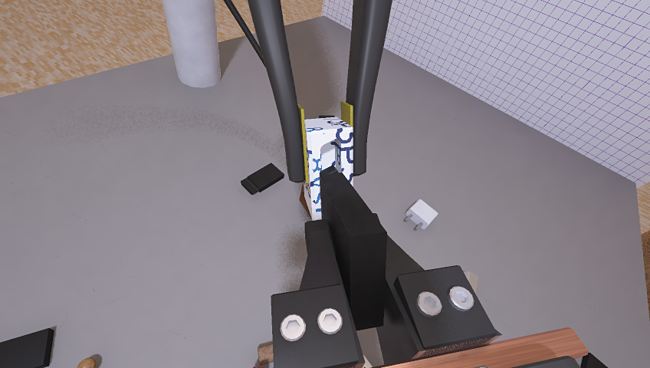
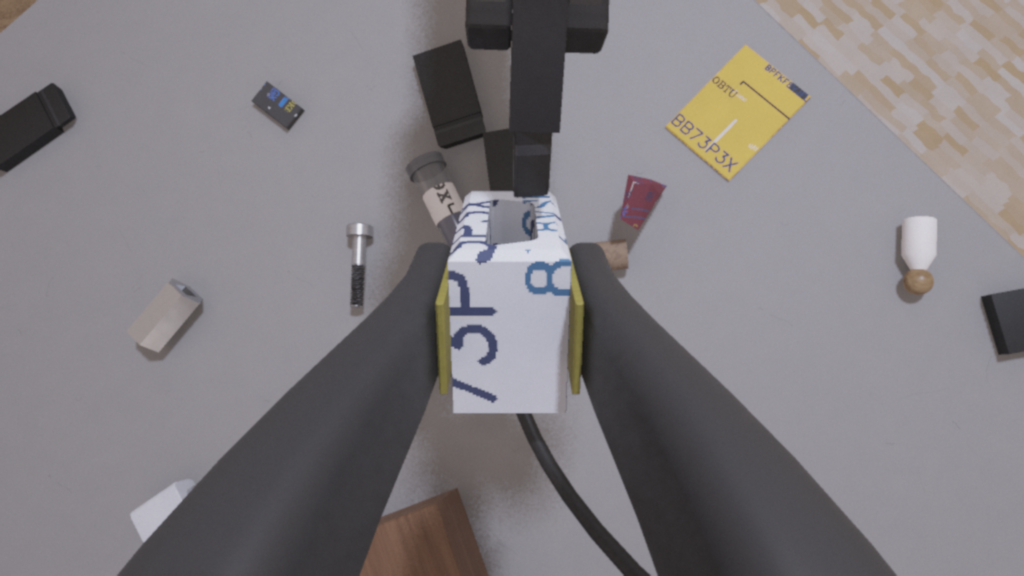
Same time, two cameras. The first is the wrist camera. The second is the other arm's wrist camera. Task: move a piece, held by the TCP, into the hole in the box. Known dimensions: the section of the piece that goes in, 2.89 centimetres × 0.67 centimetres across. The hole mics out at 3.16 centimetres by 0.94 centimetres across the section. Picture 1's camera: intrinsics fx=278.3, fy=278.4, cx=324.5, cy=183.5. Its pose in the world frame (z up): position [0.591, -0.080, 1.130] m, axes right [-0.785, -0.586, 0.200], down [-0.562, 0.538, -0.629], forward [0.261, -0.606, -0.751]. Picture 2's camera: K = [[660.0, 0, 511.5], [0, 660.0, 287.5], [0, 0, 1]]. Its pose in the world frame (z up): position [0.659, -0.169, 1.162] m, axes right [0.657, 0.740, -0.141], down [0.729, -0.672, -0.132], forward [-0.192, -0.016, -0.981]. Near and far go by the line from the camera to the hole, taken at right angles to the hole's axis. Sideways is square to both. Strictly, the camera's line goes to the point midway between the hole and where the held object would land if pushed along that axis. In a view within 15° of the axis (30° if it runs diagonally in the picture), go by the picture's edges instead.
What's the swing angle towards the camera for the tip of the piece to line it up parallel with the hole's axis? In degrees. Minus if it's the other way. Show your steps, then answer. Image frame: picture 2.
If it were straight, the piece would be seen about 77° from end-on
It's seen about 76° from end-on
Its tail end leans 77 - 76 = 1° towards the camera, so its tip points away from the camera
So: 1
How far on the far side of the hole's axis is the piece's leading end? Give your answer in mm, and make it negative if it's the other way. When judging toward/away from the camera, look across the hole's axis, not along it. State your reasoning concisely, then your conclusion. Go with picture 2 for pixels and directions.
Picture 2: tip at [529, 179], hole at [512, 219]
Picture 1: tip at [327, 195], hole at [331, 173]
Let g be the gap along the axis, d the offset away from picture 2's camera, and s the offset to the right in picture 2
s ≈ 3.4 mm
In picture 2 it looks 8.0 mm out along the axis: 0.96 g + 0.27 d = 8.0
In picture 1 it looks 7.3 mm out along the axis: 0.4 g + 0.79 d - 0.46 s = 7.3
Solving: g = 6.0 mm, d = 8.2 mm
So: 8.2
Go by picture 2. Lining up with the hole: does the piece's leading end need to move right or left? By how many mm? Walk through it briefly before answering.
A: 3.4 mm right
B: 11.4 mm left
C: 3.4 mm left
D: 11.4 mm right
Tip at [529, 179], hole at [512, 219]
Gap along the axis ≈ 5.9 mm
Pushed straight in, it lands at [529, 208]
Its miss has a component of 17.0 px right
Scale that way ≈ 5.02 px/mm
Offset = 17.0 / 5.02 = 3.4 mm
So: C
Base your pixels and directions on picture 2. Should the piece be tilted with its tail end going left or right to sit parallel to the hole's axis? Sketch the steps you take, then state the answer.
Tip at [529, 179]
30 mm back along its center line: [536, 19]
If it were straight, that would be at [531, 19]
The difference has a component of 5.7 px right
At about 5.43 px/mm, that's 5.7 / 5.43 = 1.0 mm
Its tail end leans asin(1.0 / 30) = 2° that way, so its tip points left
So: Left
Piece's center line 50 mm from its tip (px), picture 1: [358, 265]
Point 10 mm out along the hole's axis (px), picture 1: [336, 181]
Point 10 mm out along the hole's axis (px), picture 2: [512, 168]
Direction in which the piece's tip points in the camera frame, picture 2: [-0.03, 0.92, 0.39]
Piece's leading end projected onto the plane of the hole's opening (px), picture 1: [324, 190]
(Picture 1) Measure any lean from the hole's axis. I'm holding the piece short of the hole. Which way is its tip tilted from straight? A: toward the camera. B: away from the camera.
B
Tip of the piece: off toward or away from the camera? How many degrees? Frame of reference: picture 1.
Away, 2°
